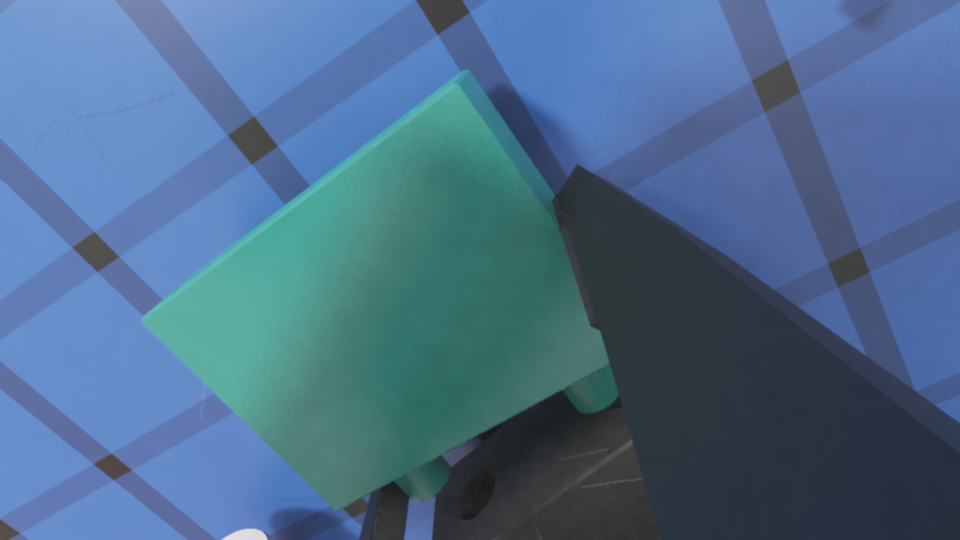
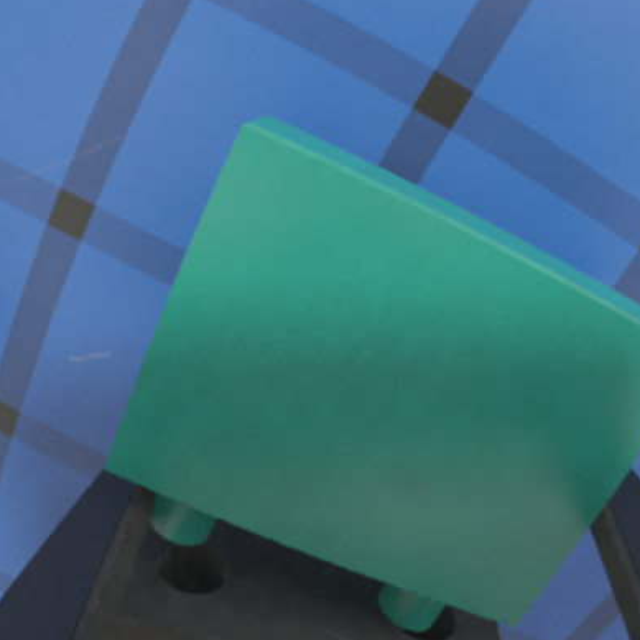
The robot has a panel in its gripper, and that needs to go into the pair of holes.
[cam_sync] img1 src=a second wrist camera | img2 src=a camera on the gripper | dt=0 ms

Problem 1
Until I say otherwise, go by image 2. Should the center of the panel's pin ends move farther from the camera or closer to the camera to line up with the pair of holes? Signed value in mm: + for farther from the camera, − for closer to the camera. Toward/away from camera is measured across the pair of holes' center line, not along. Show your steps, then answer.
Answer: Image 2: leading end at [293, 572], pair of holes at [309, 595]
Image 1: leading end at [513, 441], pair of holes at [545, 441]
Let g be the gap along the axis, d the offset away from image 2's camera, and s the offset to the right in image 2
s ≈ -2.6 mm
In image 2 it looks 1.9 mm out along the axis: 0.73 g + 0.68 d + 0.01 s = 1.9
In image 1 it looks 2.7 mm across the axis (down is positive): -0.61 d - 0.79 s = 2.7
Solving: g = 3.6 mm, d = -1.1 mm
=> 1.1
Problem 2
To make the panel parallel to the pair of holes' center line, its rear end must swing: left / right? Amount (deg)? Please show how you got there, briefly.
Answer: Leading end at [293, 572]
30 mm back along its center line: [415, 350]
If it were straight, that would be at [362, 339]
The difference has a component of 55.2 px right
At about 10.44 px/mm, that's 55.2 / 10.44 = 5.3 mm
Its rear end leans asin(5.3 / 30) = 10° that way, so its leading end points left
=> left, 10 degrees
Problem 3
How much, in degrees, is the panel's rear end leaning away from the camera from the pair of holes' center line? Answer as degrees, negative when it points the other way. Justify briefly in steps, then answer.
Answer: If it were straight, the panel would be seen about 48° from end-on
It's seen about 54° from end-on
Its rear end leans 54 - 48 = 6° farther from the camera, so its leading end points closer to the camera
=> 6
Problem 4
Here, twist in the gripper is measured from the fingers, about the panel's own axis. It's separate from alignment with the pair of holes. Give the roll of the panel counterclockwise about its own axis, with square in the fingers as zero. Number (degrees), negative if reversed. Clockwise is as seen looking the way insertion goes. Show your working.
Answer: Across its leading end, its midline runs from [148, 514] to [428, 621]
Square in the fingers, that would run from [149, 511] to [429, 623]
So it's rolled about 2° counterclockwise
=> 2
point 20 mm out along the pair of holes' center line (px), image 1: [439, 360]
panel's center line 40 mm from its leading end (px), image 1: [324, 218]
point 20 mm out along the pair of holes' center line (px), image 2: [352, 460]
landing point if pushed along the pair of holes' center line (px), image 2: [286, 594]
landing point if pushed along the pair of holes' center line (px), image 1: [531, 455]
